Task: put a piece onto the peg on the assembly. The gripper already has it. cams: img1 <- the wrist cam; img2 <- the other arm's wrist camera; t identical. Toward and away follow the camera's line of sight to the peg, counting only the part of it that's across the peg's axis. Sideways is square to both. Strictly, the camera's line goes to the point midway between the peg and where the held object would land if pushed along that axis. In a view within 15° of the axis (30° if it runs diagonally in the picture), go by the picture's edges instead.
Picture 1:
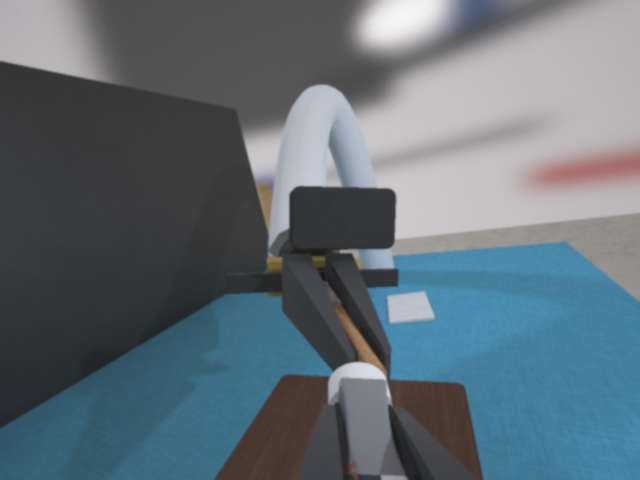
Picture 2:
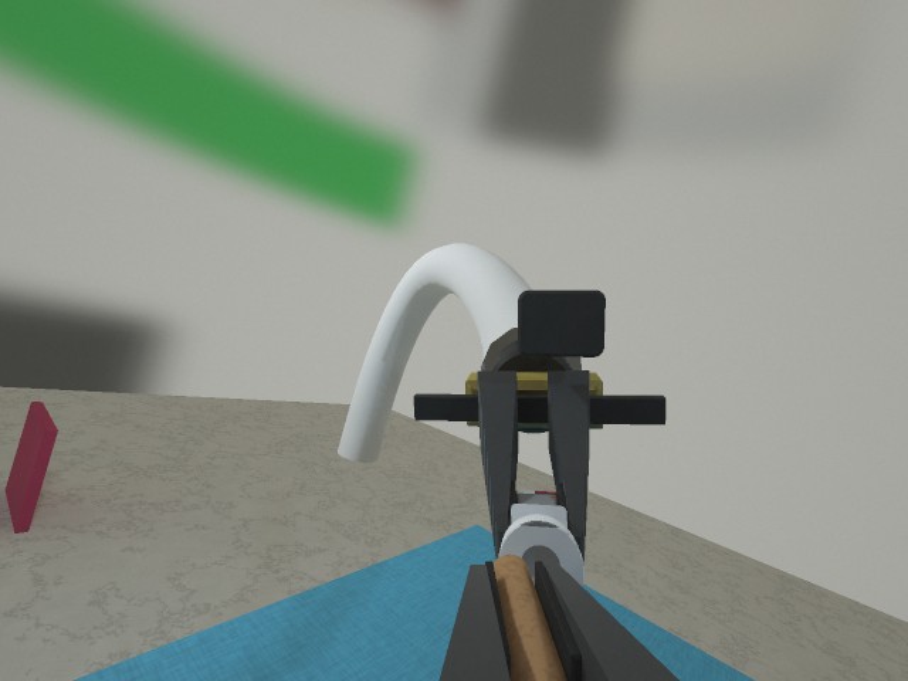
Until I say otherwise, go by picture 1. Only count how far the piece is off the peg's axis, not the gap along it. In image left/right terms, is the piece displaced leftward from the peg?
Yes
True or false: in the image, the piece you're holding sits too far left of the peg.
True
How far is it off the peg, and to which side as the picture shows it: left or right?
6.4 mm to the left
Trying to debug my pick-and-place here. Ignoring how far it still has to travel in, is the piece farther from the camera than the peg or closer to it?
Closer
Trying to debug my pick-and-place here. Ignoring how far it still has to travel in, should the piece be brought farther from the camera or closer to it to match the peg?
Farther
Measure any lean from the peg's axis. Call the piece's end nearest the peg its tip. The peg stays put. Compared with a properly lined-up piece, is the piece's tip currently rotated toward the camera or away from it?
The tip is rotated 6° toward the camera.
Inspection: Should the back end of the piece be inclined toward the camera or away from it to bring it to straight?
The back end should be inclined 6° toward the camera.
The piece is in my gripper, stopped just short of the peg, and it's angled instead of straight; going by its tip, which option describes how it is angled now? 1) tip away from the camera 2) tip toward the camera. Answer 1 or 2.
2
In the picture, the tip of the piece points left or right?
right
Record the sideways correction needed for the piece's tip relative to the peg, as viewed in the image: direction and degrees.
Left, 16°
